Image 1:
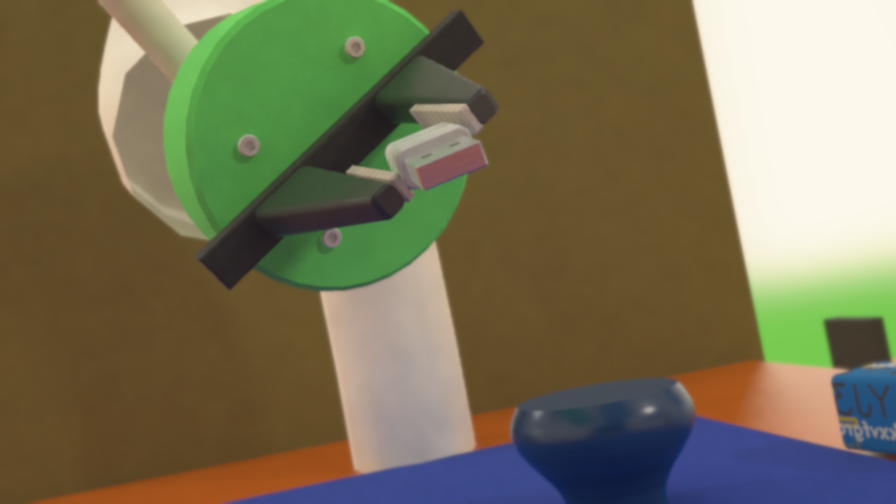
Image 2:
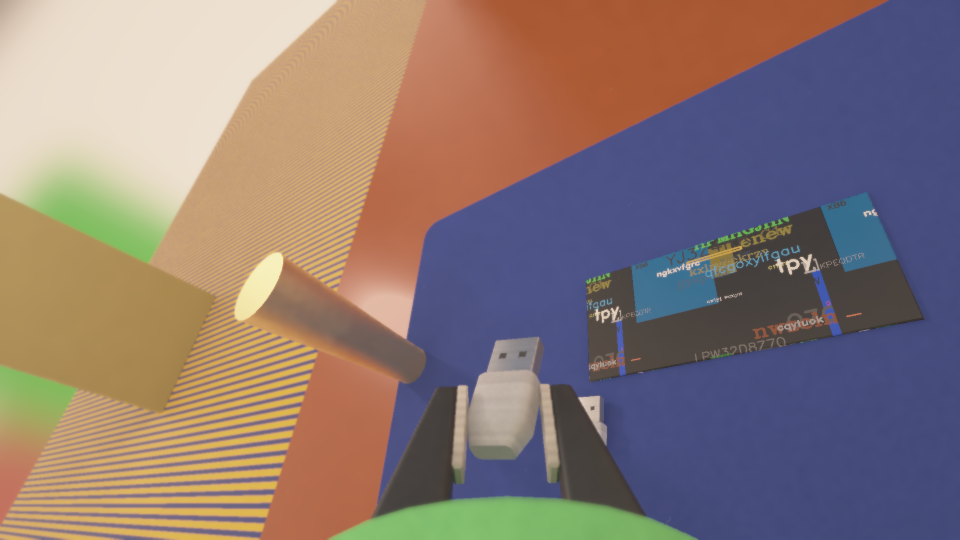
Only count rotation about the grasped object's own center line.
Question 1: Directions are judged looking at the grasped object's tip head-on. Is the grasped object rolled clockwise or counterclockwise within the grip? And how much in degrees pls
clockwise, 20.0 degrees
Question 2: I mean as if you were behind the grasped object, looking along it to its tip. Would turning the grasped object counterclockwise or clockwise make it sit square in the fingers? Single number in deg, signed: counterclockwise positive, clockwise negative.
-20.0
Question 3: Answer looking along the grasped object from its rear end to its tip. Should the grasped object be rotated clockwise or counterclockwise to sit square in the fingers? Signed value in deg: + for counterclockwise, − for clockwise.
-20.0
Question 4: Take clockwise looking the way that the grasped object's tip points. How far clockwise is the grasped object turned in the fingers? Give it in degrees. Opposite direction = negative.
-20.0
